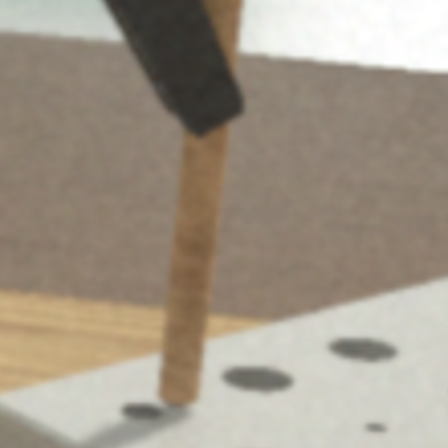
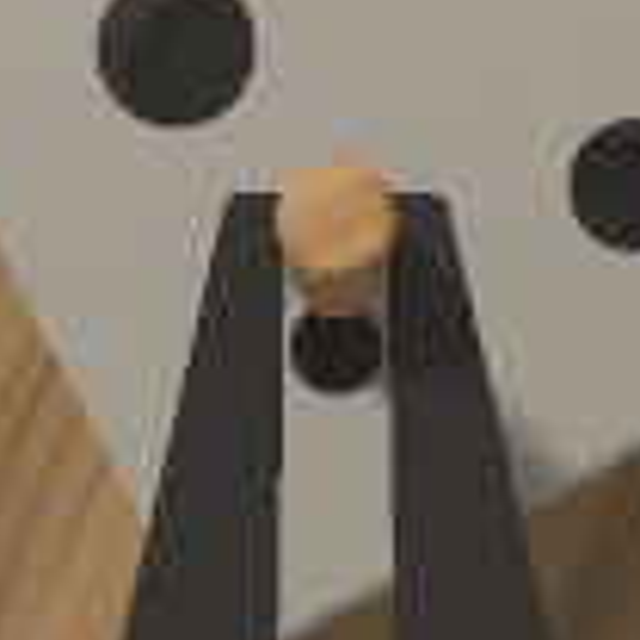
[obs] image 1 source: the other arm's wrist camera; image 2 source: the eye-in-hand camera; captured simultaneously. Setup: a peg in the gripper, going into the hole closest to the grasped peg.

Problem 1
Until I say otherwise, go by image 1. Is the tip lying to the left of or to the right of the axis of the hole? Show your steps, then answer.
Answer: Tip at [177, 399], hole at [142, 410]
Gap along the axis ≈ 1.1 mm
Pushed straight in, it lands at [177, 409]
Its miss has a component of 34.7 px right
Scale that way ≈ 9.79 px/mm
Offset = 34.7 / 9.79 = 3.5 mm
Final answer: right
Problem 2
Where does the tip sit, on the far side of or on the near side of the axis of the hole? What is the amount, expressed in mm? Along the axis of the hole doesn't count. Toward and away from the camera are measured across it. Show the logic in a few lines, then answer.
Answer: Tip at [177, 399], hole at [142, 410]
Gap along the axis ≈ 1.1 mm
Pushed straight in, it lands at [177, 409]
Its miss has a component of 3.4 px to the far side
Scale that way ≈ 3.6 px/mm
Offset = 3.4 / 3.6 = 0.9 mm
Final answer: far side, 0.9 mm
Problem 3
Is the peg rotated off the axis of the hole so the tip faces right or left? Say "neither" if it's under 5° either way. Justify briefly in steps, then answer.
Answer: Tip at [177, 399]
30 mm back along its center line: [208, 114]
If it were straight, that would be at [198, 112]
The difference has a component of 10.2 px right
At about 10.45 px/mm, that's 10.2 / 10.45 = 1.0 mm
Its back end leans asin(1.0 / 30) = 2° that way, so its tip points left
Final answer: neither
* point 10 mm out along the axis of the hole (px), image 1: [148, 319]
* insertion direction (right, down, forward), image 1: [-0.01, 0.93, 0.38]
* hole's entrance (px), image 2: [335, 348]
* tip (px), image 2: [336, 272]
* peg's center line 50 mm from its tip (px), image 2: [336, 223]
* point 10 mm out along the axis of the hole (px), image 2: [330, 350]
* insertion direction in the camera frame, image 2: [0.03, 0.08, 1.00]
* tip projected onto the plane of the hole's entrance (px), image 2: [336, 272]
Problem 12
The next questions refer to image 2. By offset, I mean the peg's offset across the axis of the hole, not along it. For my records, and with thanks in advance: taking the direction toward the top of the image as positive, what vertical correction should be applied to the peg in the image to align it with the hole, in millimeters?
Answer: -3.7 mm
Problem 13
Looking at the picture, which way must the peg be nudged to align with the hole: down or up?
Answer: Down
